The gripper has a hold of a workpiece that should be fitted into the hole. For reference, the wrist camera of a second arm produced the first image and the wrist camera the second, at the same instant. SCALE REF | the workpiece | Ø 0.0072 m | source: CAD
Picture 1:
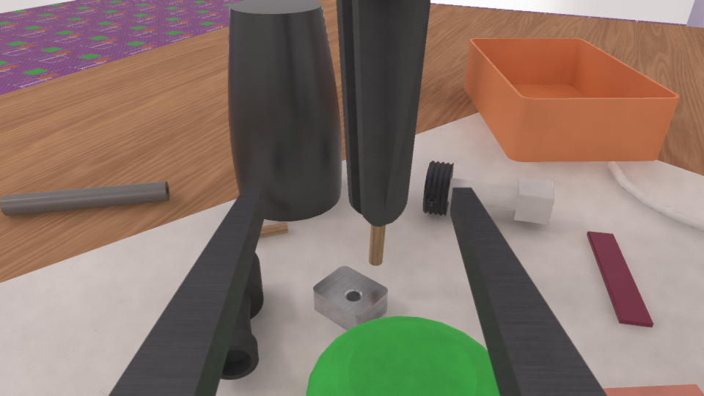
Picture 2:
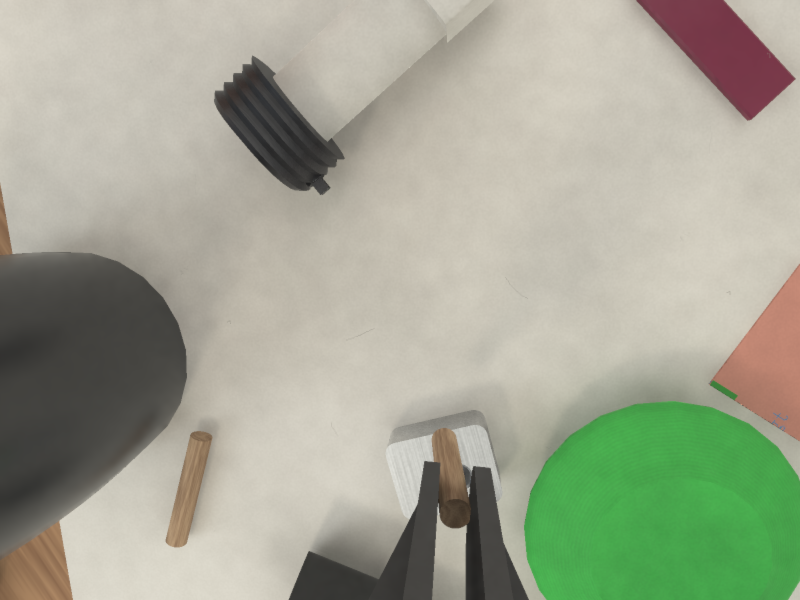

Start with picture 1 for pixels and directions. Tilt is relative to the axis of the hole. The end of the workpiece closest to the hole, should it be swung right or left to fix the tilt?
It should be swung right.
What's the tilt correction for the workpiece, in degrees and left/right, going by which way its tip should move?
2° right
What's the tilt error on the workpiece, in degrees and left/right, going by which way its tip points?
2° left
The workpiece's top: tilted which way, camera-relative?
Toward the camera.
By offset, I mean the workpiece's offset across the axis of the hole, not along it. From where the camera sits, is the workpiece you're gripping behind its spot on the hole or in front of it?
Behind
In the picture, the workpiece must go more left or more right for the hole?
More left
